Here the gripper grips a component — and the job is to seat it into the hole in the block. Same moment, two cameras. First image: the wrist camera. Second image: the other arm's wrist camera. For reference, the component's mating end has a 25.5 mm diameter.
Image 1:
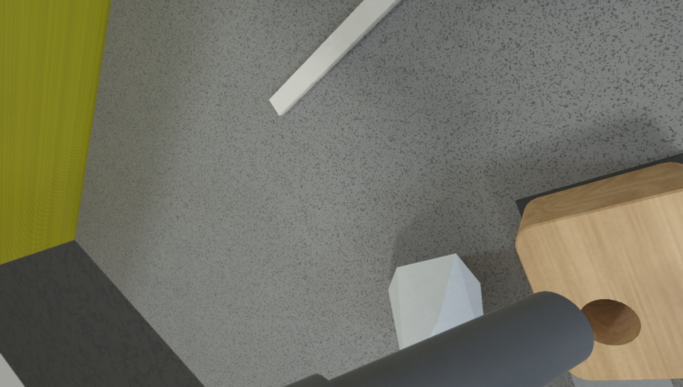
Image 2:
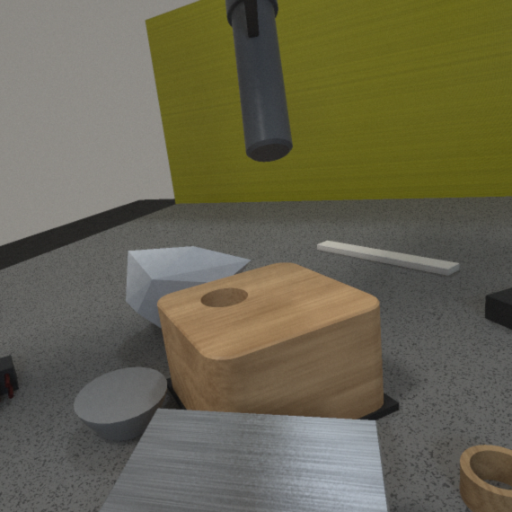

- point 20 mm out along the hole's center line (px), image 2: (219, 262)
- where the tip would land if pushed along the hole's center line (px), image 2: (282, 273)
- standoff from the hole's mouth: 70 mm
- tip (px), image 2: (269, 153)
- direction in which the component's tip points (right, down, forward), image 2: [0.07, 0.97, -0.25]
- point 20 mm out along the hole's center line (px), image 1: (613, 345)
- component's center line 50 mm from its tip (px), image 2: (259, 74)
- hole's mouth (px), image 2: (224, 297)

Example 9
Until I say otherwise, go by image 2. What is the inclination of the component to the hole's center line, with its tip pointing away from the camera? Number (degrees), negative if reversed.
-30.6

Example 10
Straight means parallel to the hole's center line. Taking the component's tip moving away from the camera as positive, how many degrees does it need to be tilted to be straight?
30.6°
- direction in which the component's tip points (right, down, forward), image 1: [0.86, -0.13, 0.49]

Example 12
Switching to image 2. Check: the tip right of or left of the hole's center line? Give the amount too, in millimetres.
right, 34 mm
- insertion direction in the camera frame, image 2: [0.15, 0.95, 0.27]
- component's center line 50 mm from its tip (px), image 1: (458, 376)

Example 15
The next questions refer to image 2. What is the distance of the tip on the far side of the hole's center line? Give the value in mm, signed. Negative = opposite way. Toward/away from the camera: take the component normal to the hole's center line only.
+26

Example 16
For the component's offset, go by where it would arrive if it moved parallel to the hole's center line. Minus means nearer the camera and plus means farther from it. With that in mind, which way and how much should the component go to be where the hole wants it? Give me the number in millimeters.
-26 mm
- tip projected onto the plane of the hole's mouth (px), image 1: (559, 250)
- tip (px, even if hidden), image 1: (558, 325)
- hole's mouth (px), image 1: (608, 322)

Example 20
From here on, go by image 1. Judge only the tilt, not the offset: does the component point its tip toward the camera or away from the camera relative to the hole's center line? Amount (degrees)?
away, 9.0°

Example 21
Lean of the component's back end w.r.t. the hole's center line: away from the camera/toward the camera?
toward
